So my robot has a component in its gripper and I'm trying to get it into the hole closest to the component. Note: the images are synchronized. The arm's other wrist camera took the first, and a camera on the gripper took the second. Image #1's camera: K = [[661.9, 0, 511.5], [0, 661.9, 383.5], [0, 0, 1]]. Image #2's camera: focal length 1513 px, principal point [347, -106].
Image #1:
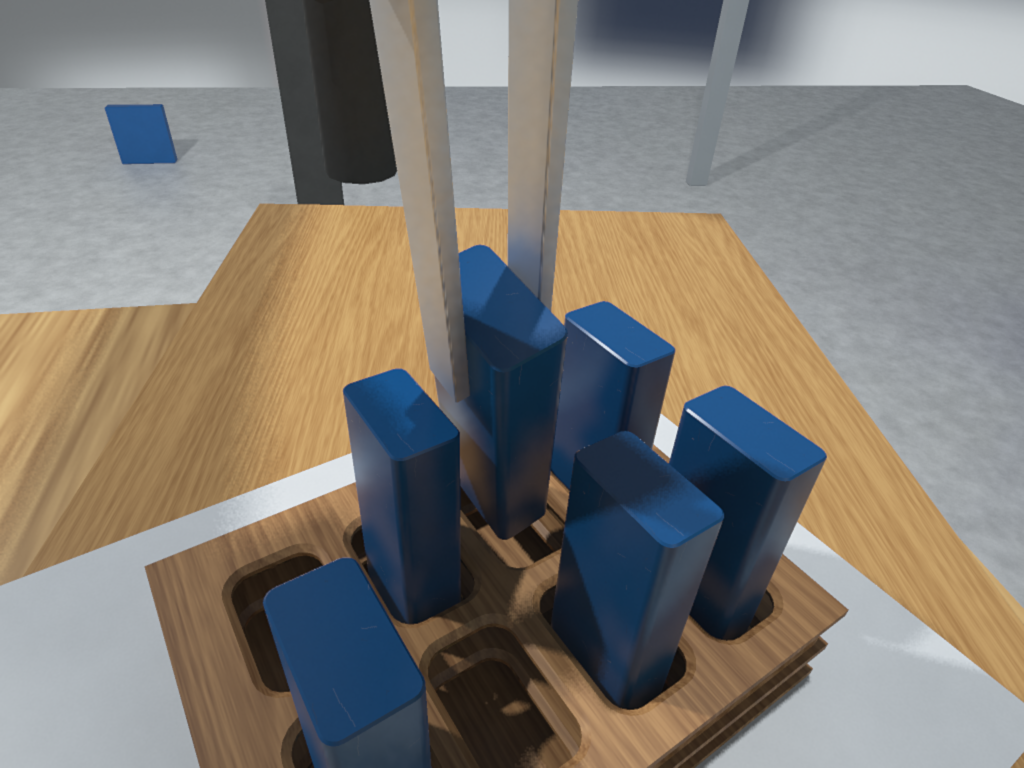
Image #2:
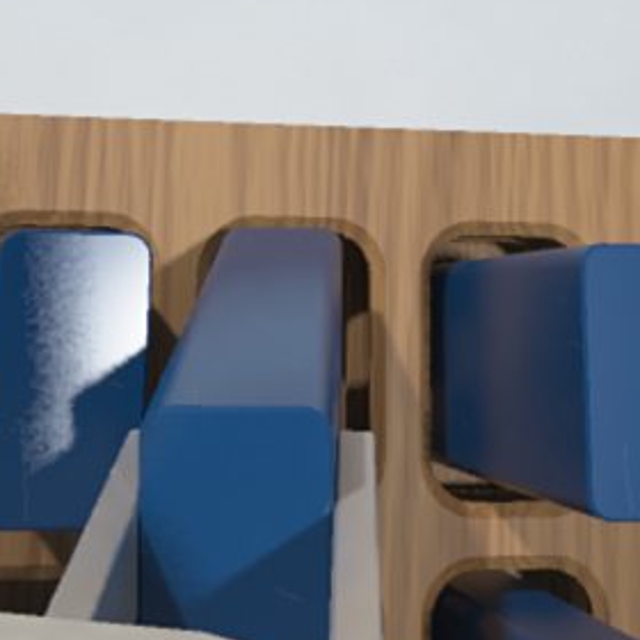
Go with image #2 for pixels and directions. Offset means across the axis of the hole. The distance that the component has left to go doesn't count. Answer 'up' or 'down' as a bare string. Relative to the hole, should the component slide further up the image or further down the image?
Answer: down
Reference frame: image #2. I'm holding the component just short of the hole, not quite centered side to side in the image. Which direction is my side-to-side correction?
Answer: Rightward.
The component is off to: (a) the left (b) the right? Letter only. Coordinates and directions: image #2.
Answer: a
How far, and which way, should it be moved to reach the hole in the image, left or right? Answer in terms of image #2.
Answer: 2.6 mm right
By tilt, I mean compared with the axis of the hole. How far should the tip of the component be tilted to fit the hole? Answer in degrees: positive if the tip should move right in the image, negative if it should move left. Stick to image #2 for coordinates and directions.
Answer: -12°
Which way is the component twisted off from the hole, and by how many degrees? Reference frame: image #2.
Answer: Counterclockwise, 2°
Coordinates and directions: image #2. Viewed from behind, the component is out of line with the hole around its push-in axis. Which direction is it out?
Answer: Counterclockwise
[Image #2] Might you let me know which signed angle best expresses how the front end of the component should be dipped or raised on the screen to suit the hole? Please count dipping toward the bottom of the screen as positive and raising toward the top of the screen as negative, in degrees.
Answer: +14°
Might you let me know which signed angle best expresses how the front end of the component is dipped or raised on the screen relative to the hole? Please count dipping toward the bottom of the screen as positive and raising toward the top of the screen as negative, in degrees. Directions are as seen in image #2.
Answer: -14°
